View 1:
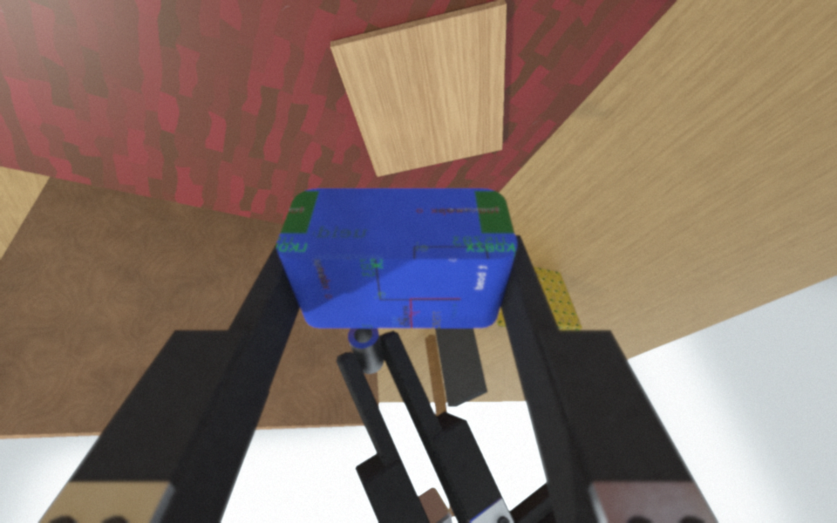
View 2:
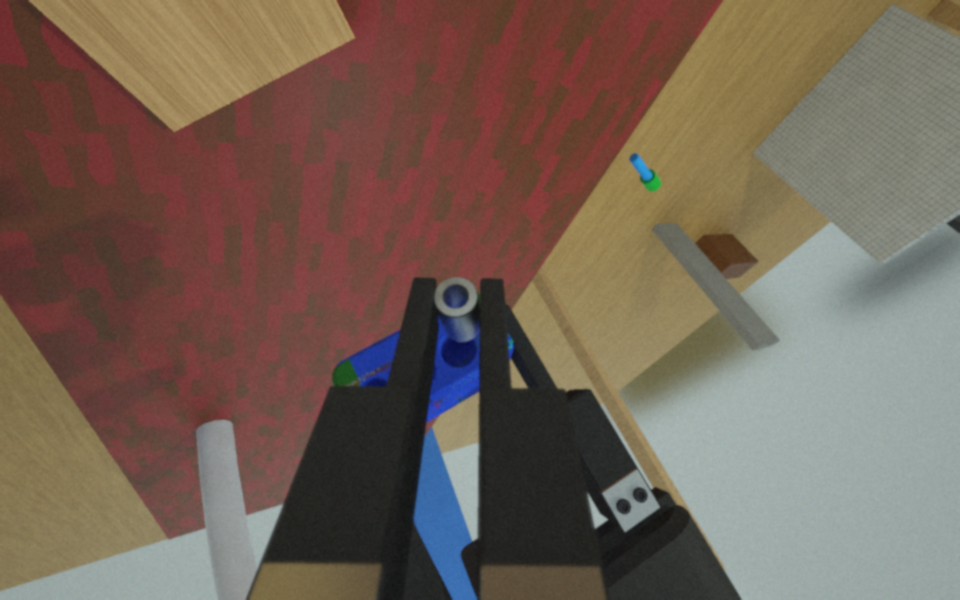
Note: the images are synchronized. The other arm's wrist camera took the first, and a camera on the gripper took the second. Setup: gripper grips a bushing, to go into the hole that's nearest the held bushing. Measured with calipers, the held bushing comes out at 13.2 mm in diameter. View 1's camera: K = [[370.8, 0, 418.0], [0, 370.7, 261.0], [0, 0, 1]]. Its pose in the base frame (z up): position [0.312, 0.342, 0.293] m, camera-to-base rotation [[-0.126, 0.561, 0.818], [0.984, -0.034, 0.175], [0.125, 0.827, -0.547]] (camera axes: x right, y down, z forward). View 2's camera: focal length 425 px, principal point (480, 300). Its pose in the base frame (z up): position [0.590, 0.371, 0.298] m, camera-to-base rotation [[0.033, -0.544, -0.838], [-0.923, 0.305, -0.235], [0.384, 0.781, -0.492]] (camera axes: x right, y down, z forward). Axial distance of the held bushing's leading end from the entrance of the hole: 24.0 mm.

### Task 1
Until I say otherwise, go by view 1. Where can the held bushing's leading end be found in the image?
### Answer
(363, 334)

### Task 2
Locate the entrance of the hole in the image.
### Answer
(365, 302)

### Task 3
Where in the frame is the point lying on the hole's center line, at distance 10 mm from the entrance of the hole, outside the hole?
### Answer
(367, 317)

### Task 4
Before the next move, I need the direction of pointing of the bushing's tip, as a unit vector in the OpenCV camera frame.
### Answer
[-0.03, -0.66, -0.75]

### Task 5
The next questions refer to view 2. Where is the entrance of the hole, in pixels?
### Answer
(458, 348)

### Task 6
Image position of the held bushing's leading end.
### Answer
(462, 323)

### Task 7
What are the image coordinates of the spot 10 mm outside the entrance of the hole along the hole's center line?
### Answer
(456, 341)

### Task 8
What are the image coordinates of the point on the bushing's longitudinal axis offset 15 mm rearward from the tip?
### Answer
(458, 307)

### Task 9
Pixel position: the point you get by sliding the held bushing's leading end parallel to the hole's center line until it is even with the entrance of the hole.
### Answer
(464, 343)

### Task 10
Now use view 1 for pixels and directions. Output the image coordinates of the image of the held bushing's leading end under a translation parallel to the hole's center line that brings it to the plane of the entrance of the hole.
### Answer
(356, 300)

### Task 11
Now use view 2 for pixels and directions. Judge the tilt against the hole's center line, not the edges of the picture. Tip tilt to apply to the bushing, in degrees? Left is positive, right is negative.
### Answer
+2°

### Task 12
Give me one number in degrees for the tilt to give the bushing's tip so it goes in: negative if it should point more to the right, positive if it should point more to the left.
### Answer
+2°

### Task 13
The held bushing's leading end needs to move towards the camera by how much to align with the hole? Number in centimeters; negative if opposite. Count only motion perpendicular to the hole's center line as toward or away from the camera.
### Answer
+0.18

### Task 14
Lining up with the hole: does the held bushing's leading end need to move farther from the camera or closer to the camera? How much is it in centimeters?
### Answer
0.18 cm closer
